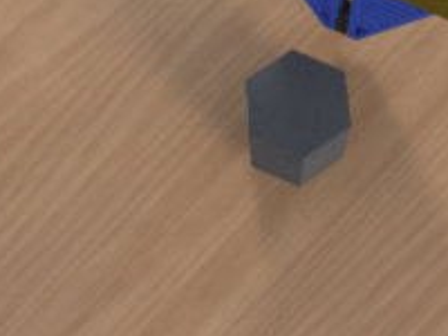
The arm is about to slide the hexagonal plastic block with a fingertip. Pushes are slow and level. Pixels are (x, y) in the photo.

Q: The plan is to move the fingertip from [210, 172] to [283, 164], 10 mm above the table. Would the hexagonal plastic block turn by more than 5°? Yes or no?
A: Yes
